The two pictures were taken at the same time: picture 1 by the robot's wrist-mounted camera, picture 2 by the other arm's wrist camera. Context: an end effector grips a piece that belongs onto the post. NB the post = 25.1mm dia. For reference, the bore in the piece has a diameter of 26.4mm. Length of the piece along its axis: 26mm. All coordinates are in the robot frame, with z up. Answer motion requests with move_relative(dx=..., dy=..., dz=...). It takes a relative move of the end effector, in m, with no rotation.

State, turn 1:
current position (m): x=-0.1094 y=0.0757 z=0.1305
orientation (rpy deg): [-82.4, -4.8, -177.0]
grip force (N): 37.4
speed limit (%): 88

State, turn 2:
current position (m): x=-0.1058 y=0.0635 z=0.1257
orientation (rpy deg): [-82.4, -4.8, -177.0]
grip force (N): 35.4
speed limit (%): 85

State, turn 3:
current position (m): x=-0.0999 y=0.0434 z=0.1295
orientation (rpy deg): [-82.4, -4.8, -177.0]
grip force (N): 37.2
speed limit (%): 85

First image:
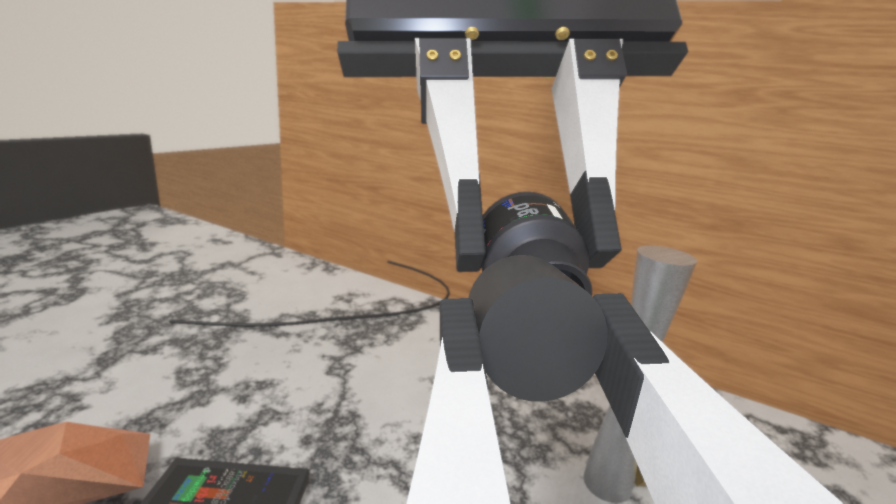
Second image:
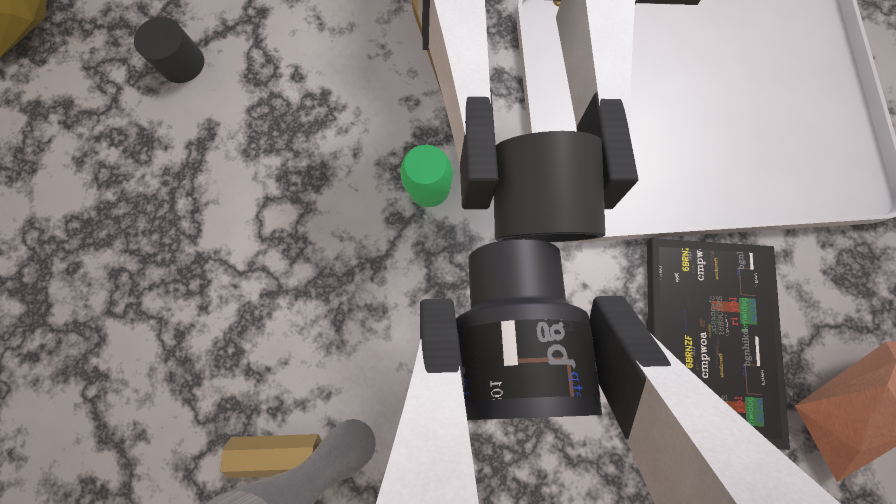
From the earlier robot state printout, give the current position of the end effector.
x=-0.0999 y=0.0434 z=0.1295
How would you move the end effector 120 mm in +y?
move_relative(dx=0.0000, dy=0.1200, dz=0.0000)
